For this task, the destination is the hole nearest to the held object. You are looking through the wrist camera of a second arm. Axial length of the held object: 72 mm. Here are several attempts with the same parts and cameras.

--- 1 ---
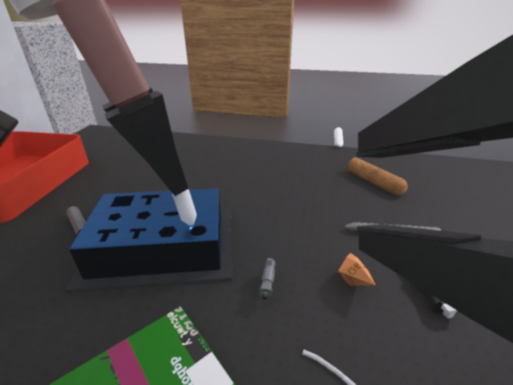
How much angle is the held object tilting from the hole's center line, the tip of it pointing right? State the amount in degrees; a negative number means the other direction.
8.3
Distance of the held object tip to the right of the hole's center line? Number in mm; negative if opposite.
-5
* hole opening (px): [198, 229]
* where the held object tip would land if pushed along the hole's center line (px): [191, 226]

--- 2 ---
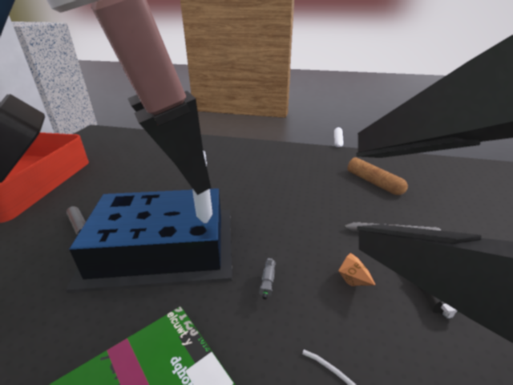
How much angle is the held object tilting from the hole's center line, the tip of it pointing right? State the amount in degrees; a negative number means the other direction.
0.8
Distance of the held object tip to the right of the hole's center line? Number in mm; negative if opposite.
8
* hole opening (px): [198, 229]
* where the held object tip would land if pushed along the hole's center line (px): [205, 224]

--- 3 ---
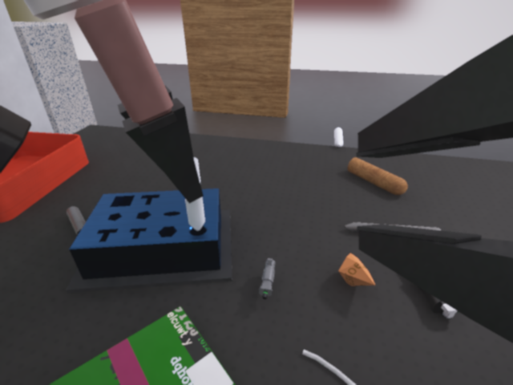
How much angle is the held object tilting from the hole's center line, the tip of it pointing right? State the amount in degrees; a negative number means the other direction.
0.0
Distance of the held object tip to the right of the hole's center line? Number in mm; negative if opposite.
0
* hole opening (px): [198, 229]
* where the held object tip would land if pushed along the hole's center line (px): [198, 229]

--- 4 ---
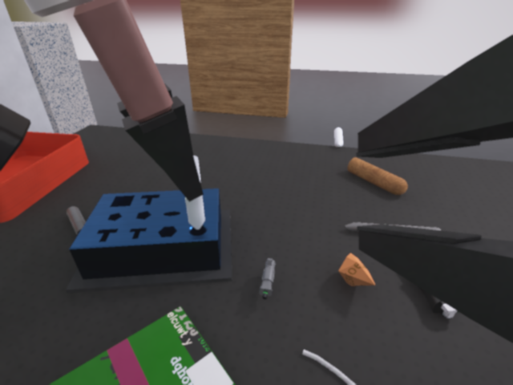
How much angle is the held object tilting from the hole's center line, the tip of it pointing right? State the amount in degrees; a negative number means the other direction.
-0.3
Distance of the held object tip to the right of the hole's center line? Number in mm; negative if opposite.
0
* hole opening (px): [198, 229]
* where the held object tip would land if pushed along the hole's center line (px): [198, 229]

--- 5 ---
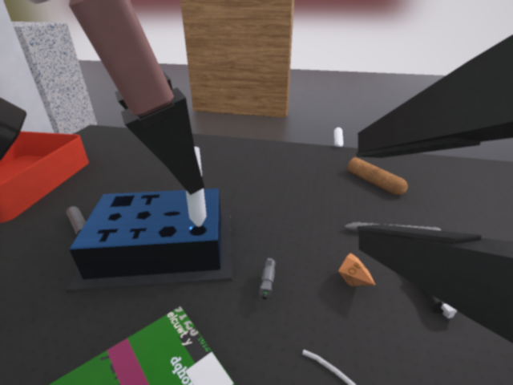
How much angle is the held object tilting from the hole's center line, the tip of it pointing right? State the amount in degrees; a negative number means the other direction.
-0.6
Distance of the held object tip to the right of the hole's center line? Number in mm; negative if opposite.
1
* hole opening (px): [198, 229]
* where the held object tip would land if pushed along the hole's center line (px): [200, 233]

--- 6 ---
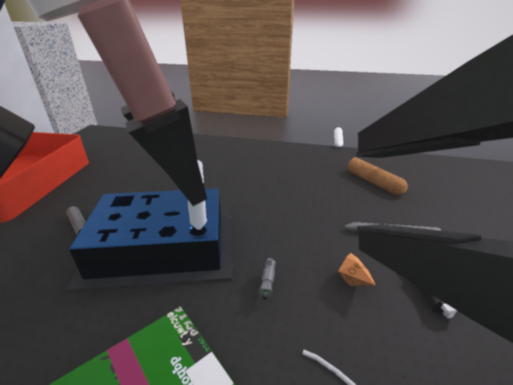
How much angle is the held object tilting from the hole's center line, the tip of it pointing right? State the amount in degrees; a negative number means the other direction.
-1.5
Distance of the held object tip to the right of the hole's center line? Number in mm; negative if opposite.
1
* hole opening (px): [198, 229]
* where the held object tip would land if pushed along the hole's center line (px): [199, 228]

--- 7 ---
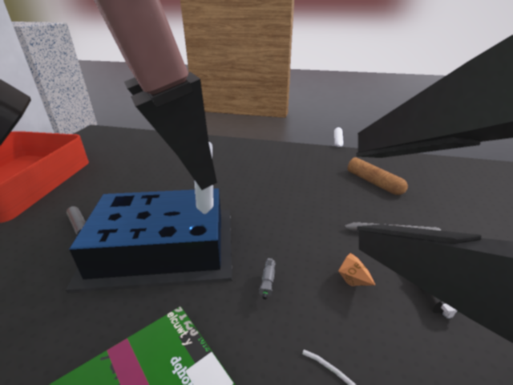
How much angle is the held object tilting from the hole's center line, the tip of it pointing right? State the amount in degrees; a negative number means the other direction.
-2.7
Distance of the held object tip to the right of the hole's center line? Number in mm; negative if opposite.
8
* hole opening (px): [198, 229]
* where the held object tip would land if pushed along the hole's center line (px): [207, 229]

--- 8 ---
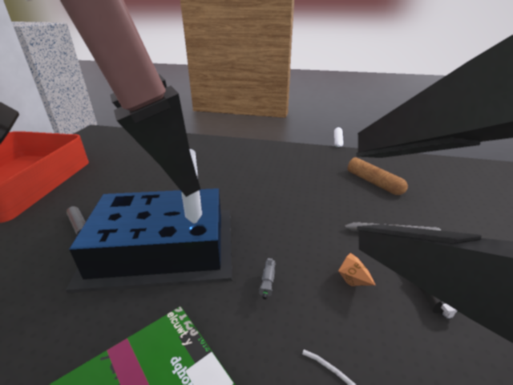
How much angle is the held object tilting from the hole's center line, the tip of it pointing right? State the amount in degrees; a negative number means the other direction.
-0.5
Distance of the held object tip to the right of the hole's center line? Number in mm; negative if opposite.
-2
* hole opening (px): [198, 229]
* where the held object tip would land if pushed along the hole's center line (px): [195, 230]
